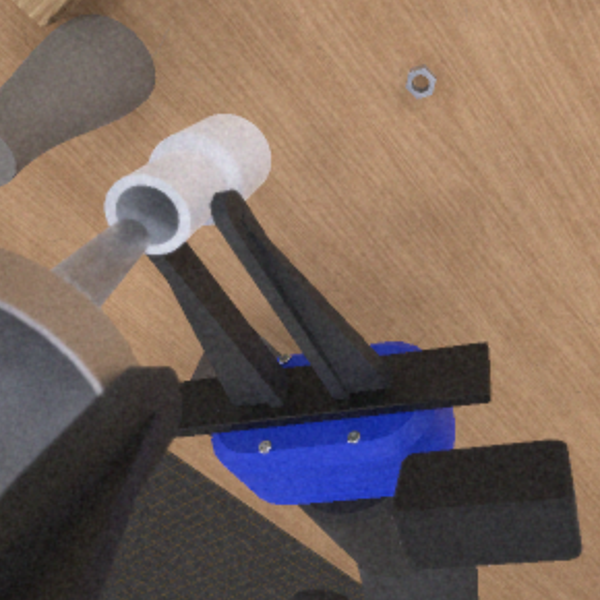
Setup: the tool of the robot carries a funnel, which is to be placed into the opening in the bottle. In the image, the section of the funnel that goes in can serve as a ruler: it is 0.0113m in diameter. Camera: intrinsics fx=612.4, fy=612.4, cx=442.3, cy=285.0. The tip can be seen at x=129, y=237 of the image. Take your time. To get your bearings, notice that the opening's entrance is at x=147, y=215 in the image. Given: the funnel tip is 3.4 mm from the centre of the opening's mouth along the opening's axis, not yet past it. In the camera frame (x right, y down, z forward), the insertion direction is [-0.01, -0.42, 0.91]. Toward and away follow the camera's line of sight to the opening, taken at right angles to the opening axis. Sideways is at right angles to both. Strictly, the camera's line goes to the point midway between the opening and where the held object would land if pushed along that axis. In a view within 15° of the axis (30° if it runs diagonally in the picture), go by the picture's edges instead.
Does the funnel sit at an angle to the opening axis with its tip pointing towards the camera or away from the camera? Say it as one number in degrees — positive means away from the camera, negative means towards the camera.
5
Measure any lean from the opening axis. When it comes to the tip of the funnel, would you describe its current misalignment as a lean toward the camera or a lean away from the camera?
Away
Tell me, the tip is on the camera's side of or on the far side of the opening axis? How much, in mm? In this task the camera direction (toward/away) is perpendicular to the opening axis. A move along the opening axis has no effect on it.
Far side, 5 mm
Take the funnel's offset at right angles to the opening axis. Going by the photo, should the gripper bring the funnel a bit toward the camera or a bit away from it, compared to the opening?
A bit toward the camera, 5 mm.
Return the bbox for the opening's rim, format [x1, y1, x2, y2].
[115, 185, 179, 244]
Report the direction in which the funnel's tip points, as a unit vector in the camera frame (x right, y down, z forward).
[-0.11, -0.41, 0.90]
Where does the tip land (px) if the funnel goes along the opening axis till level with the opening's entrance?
x=136, y=232
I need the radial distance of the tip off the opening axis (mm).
5 mm
